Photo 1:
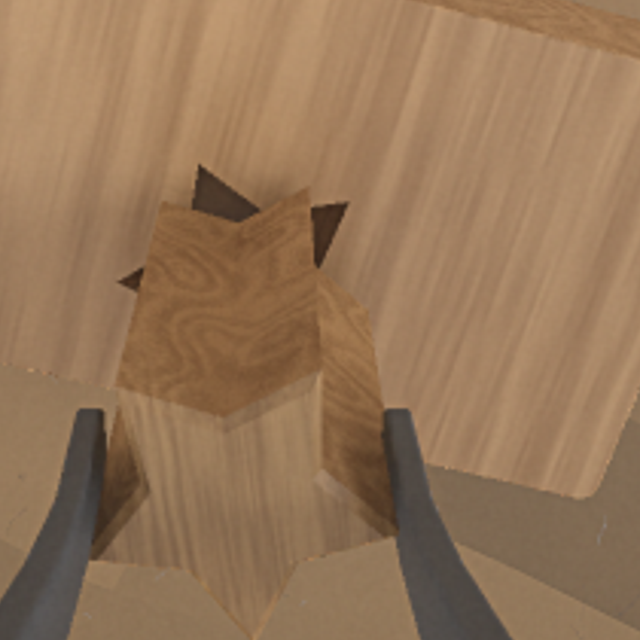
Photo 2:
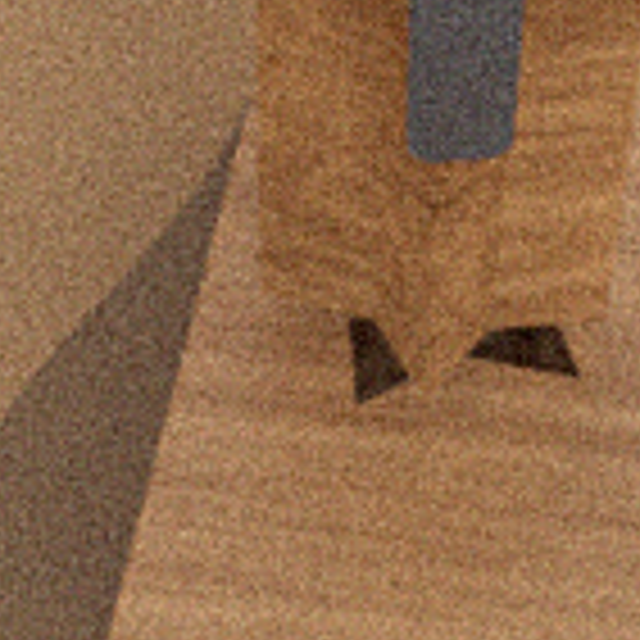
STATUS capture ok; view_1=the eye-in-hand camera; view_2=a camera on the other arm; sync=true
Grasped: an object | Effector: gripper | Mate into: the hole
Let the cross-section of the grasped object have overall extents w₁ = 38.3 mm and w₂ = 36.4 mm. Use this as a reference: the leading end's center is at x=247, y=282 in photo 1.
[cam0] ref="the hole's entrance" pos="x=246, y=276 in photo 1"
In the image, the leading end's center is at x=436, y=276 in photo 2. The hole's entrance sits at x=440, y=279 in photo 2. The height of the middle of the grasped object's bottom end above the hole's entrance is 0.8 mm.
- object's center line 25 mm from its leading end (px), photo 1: x=242, y=369
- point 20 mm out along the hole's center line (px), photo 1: x=246, y=345
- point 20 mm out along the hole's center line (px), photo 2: x=446, y=147
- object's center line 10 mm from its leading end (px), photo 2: x=440, y=209
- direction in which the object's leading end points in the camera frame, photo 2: [-0.07, 0.64, 0.77]
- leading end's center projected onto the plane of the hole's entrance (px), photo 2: x=435, y=280
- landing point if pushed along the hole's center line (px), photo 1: x=247, y=279
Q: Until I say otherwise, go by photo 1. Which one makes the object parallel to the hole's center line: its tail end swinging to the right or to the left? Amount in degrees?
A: 2 degrees right
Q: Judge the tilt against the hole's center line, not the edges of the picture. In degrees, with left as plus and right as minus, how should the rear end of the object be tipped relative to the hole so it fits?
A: -2°
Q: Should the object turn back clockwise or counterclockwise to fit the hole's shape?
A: clockwise
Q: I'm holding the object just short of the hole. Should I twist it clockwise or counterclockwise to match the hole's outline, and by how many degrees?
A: Clockwise, 22 degrees.
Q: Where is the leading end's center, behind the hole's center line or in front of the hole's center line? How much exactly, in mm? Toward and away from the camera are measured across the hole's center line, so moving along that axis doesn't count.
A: 1 mm behind
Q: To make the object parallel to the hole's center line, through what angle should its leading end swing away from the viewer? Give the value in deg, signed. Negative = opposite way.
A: -1
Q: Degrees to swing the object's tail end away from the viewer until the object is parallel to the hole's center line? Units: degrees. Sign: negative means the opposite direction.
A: 1
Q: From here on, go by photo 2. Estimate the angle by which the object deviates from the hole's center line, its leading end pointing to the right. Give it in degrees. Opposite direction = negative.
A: -1
